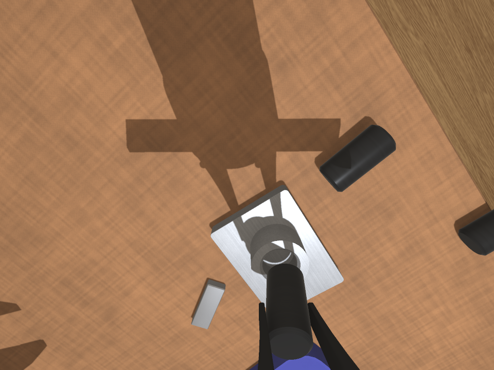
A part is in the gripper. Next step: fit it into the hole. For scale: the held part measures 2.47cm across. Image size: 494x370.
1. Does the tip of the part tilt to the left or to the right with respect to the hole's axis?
right

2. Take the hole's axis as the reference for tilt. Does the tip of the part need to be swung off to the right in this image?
No.

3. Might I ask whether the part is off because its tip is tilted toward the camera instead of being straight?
Yes

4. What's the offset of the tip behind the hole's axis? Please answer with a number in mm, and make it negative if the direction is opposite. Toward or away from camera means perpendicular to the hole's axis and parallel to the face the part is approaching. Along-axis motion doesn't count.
+2

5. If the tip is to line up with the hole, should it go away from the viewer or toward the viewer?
toward
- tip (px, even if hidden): (284, 275)
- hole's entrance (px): (280, 266)
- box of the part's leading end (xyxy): [269, 263, 300, 286]
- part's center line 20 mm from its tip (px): (286, 299)
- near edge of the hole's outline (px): (276, 251)
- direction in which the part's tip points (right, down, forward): [0.09, -0.41, 0.91]
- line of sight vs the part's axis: 44°
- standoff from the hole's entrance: 8 mm
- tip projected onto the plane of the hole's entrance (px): (283, 268)
